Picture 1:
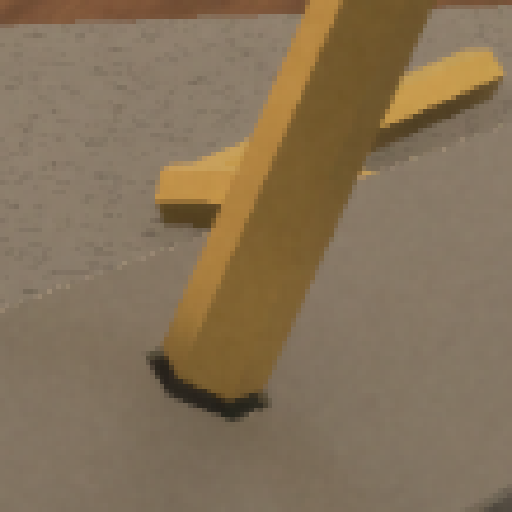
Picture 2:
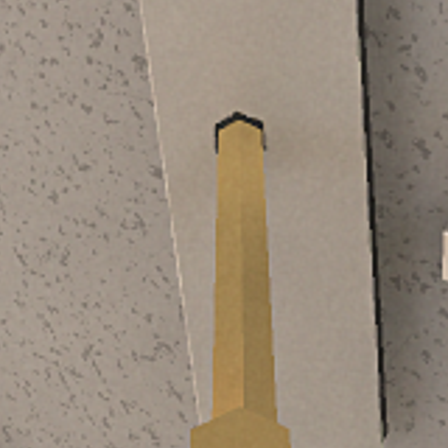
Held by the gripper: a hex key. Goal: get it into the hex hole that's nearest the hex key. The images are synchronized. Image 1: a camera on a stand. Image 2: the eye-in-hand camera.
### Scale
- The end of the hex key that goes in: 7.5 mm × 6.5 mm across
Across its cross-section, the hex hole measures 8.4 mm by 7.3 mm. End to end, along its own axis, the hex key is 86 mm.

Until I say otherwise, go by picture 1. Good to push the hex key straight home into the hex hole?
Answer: No. Roll the hex key 4 deg counterclockwise, as seen from its back end. Then guide it straight in.
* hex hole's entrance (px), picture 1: (208, 379)
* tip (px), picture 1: (210, 372)
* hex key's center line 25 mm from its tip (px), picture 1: (347, 57)
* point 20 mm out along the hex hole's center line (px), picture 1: (316, 129)
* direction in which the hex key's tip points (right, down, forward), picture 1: [-0.39, 0.86, 0.32]
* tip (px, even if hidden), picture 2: (240, 139)
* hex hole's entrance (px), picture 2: (240, 137)
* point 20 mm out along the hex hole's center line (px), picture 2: (241, 219)
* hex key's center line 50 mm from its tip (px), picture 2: (244, 400)
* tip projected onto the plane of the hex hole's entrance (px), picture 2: (240, 137)
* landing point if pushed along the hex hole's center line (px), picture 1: (207, 379)
